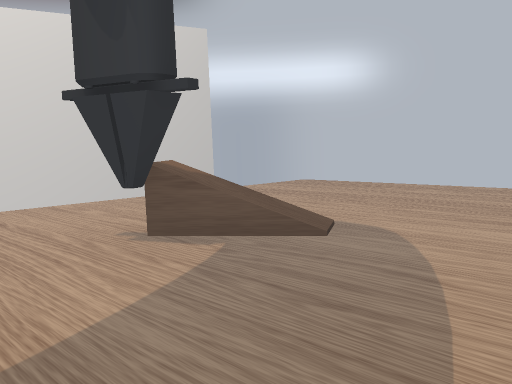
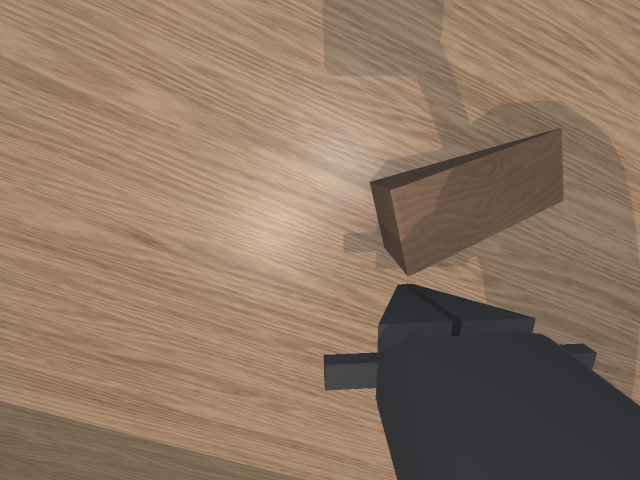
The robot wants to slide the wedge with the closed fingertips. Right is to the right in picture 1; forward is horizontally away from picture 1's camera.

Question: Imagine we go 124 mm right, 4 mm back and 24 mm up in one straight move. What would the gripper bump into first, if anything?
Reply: Nothing
